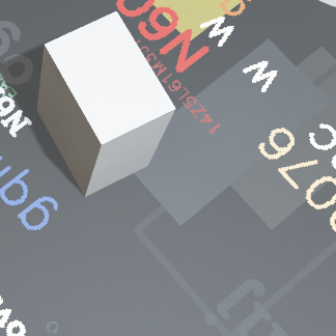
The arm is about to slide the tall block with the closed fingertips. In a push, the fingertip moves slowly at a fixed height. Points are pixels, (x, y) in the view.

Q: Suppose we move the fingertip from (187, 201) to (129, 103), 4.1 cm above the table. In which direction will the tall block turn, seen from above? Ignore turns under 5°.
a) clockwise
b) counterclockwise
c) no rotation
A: b
